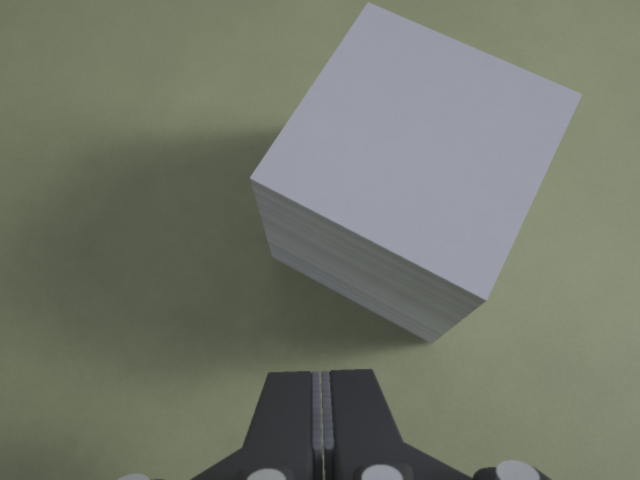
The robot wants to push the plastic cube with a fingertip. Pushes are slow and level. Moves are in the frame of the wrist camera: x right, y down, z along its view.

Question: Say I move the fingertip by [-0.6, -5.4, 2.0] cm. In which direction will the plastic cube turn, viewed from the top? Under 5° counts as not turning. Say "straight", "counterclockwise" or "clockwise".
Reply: clockwise
